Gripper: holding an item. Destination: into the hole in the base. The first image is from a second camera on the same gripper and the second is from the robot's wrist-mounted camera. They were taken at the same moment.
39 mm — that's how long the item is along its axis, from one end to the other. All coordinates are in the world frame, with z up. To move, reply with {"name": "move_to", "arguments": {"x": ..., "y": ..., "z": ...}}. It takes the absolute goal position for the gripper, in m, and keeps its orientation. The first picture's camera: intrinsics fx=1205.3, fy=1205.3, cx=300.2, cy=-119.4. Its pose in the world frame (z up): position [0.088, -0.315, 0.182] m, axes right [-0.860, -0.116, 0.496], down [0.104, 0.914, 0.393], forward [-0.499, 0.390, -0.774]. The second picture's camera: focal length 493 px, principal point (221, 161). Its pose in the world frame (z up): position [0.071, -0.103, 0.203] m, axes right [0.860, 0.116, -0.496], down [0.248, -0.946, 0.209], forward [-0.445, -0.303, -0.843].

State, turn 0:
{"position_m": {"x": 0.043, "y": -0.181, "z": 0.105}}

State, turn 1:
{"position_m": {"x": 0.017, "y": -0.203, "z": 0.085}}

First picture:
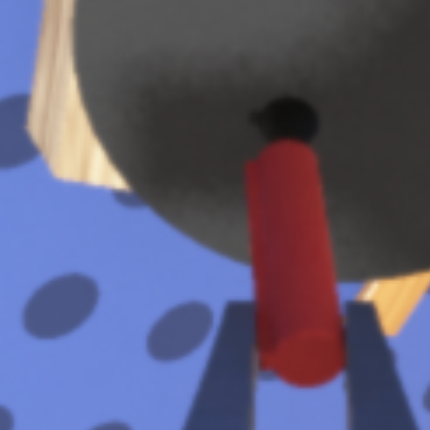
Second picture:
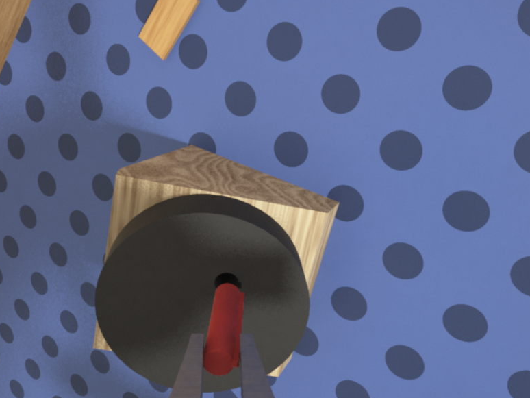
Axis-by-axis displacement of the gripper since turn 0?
{"x": -0.026, "y": -0.022, "z": -0.020}

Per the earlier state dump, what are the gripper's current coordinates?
{"x": 0.017, "y": -0.203, "z": 0.085}
